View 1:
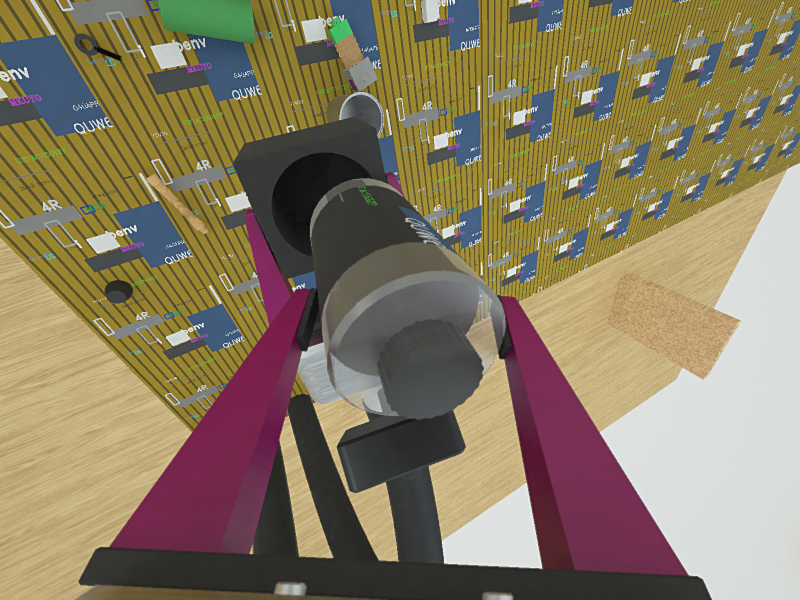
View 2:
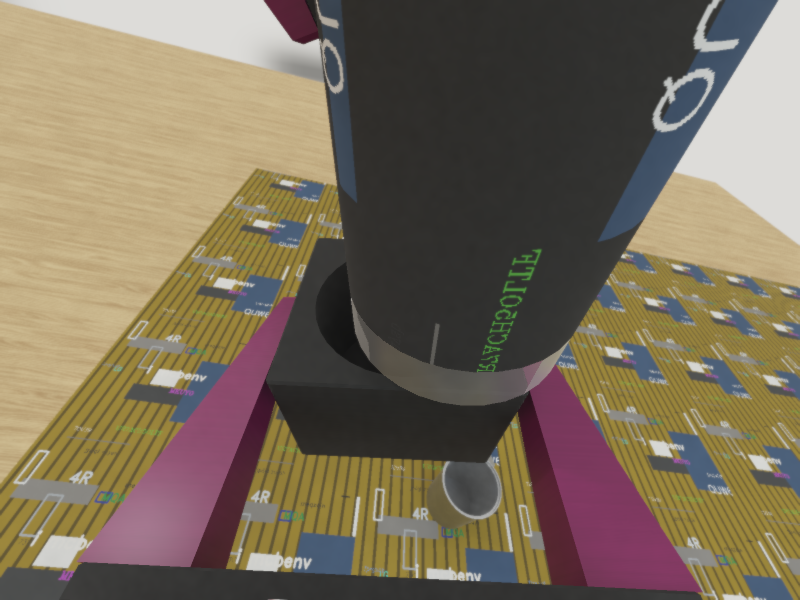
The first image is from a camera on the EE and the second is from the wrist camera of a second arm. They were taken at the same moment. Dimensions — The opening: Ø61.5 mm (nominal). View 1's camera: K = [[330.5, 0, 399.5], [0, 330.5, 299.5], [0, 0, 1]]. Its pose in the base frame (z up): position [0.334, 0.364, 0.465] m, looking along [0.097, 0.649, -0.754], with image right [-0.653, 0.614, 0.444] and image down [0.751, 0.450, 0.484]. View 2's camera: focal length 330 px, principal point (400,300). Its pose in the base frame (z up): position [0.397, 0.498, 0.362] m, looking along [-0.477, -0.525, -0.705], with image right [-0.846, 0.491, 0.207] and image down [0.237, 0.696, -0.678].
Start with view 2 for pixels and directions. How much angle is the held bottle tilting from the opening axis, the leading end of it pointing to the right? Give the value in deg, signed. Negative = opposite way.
1
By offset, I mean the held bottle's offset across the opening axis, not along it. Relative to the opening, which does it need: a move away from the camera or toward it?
away
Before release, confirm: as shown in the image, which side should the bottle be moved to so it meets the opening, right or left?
Left
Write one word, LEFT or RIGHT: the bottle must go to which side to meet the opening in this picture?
LEFT
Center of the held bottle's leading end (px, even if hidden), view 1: (363,231)
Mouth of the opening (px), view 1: (329,210)
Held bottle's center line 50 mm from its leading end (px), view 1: (382,271)
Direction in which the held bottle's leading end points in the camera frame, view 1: [-0.27, -0.54, 0.80]
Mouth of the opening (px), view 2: (404,300)
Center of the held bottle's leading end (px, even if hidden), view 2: (454,316)
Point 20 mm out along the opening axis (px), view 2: (407,254)
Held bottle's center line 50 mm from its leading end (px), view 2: (488,144)
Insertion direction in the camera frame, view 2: [-0.03, 0.70, 0.71]
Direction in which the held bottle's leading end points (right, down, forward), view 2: [-0.02, 0.71, 0.71]
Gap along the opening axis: 8 mm
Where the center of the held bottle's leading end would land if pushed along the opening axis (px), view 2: (450,333)
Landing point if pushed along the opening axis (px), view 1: (360,225)
